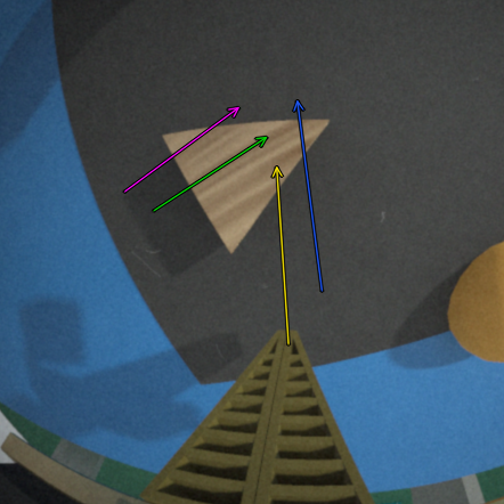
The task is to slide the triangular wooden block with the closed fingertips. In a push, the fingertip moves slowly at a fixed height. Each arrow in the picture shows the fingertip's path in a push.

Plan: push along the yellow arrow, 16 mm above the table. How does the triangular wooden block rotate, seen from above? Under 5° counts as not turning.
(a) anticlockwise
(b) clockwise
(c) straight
a
